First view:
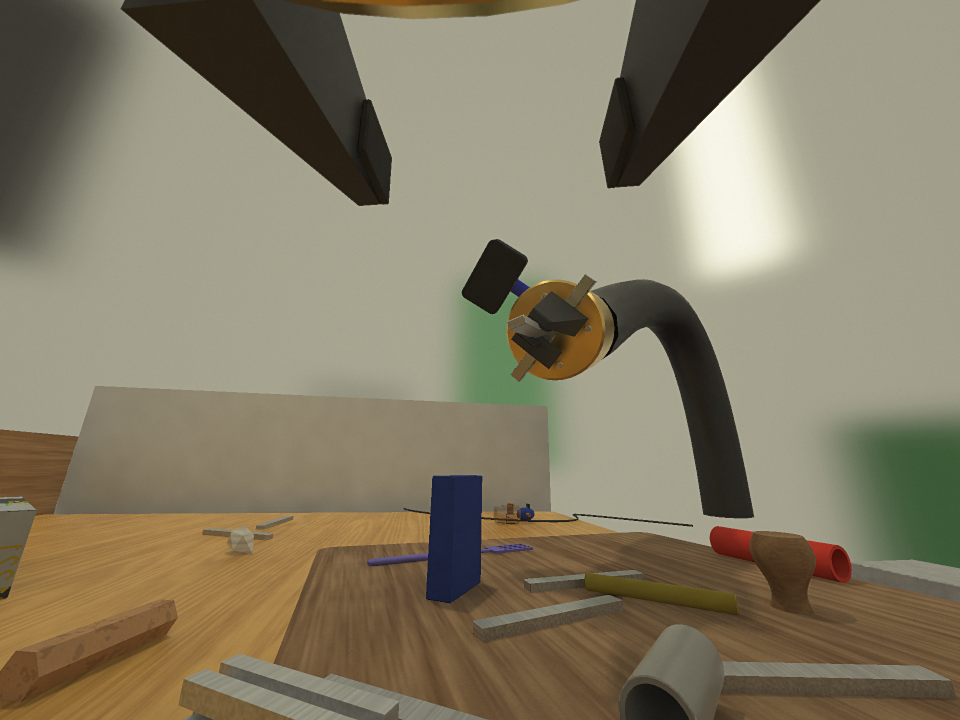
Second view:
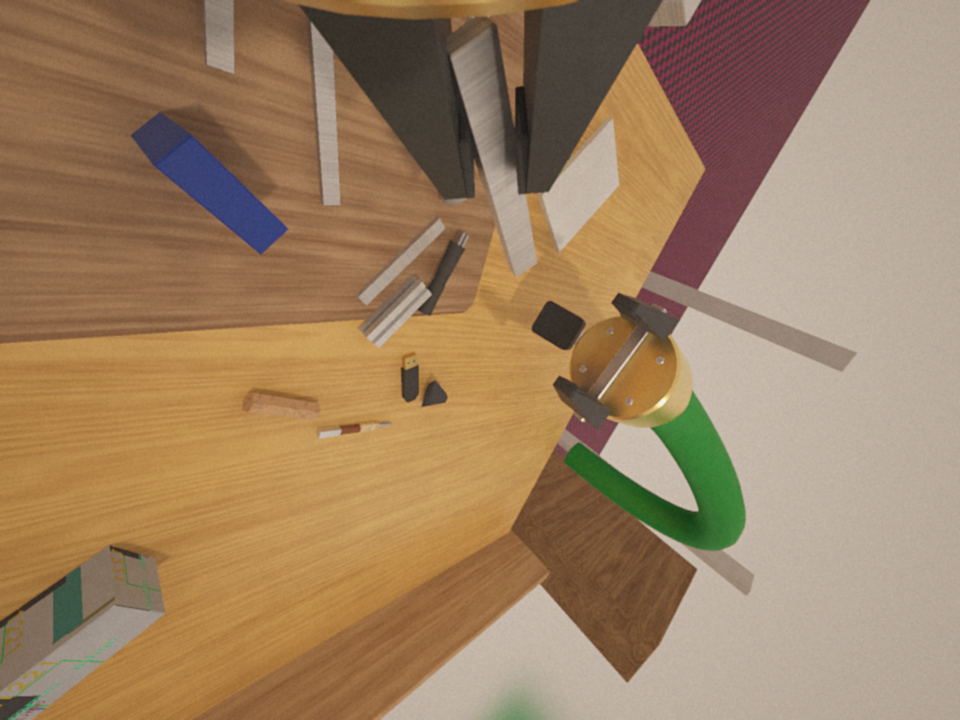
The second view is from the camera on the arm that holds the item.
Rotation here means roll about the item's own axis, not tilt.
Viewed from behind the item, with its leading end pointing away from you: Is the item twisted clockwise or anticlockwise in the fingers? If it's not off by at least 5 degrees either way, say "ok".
anticlockwise
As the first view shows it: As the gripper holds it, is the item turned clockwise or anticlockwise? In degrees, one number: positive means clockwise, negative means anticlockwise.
30
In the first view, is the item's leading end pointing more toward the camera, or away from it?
toward
